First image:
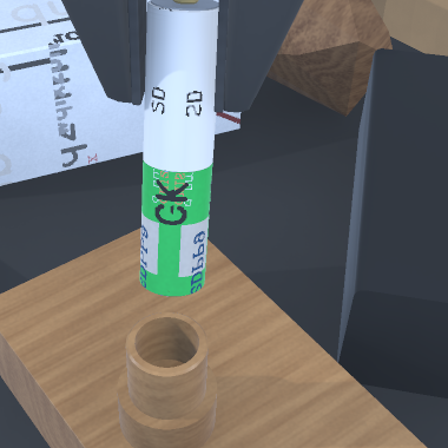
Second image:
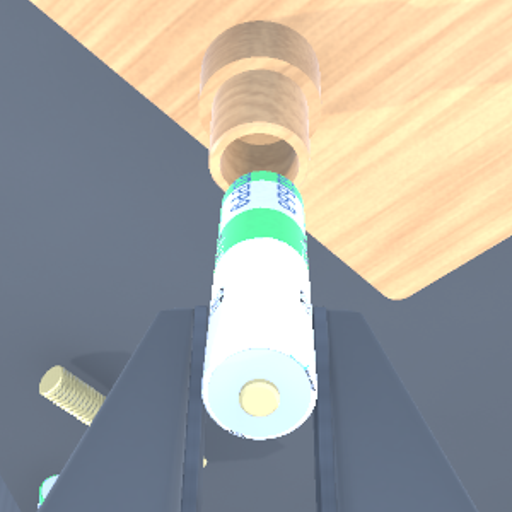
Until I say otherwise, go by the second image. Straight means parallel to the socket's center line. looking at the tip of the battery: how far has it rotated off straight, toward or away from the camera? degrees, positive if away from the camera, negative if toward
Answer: +18°
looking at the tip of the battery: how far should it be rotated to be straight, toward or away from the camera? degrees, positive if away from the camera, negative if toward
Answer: -18°
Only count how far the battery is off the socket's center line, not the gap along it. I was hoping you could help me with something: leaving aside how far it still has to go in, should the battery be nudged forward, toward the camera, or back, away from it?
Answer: back
